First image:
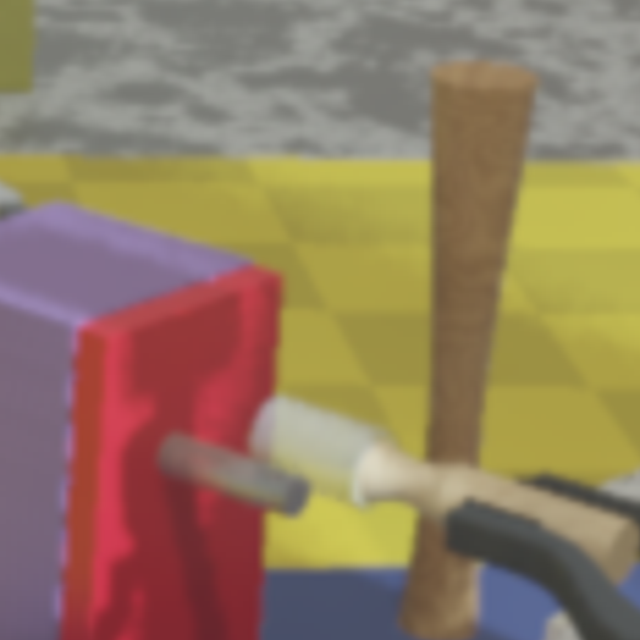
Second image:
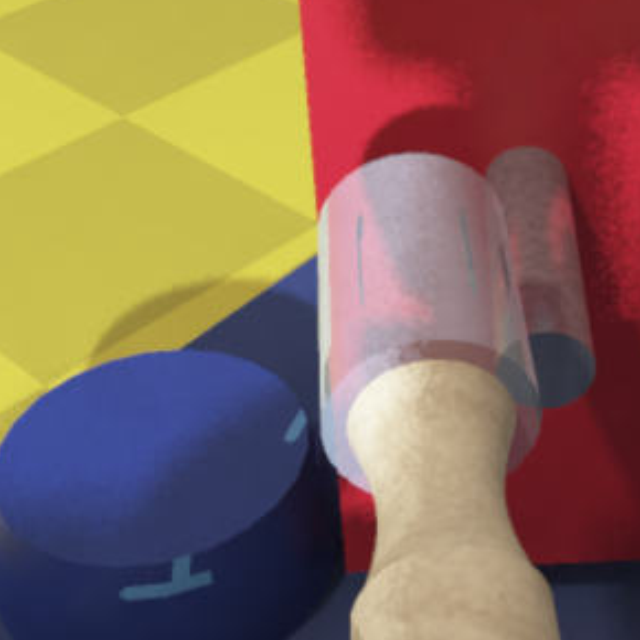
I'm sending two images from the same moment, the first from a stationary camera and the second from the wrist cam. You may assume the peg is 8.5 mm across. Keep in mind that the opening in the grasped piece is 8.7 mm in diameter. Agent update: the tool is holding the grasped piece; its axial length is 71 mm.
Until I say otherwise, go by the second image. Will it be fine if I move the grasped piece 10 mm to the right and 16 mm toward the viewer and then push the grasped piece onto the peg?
Not yet. That move goes the wrong way. Swing the grasped piece's back end 3.9 deg to the left, pivoting on its leading end. Shift the grasped piece 10 mm to the right and 16 mm away from the viewer. Then guide it straight on.
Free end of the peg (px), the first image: (297, 498)
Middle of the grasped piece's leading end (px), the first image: (271, 435)
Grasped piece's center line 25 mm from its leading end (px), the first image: (390, 475)
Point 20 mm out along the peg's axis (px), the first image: (387, 529)
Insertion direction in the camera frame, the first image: [-0.68, -0.22, 0.70]
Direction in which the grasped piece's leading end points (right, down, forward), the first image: [-0.73, -0.24, 0.64]
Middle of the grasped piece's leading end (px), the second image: (411, 228)
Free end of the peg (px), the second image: (546, 370)
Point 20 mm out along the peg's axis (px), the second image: (564, 547)
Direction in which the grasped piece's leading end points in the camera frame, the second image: [-0.13, -0.53, 0.84]
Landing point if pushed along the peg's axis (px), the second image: (411, 223)
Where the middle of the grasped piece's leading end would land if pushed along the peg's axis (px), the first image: (268, 434)
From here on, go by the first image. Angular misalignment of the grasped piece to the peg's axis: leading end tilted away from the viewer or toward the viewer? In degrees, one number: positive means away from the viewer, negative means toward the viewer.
-4.4
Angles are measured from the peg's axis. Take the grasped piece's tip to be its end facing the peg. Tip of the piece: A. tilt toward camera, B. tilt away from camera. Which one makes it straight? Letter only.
B
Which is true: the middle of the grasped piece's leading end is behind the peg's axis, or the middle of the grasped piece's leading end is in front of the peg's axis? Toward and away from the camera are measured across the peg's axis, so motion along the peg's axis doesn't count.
In front
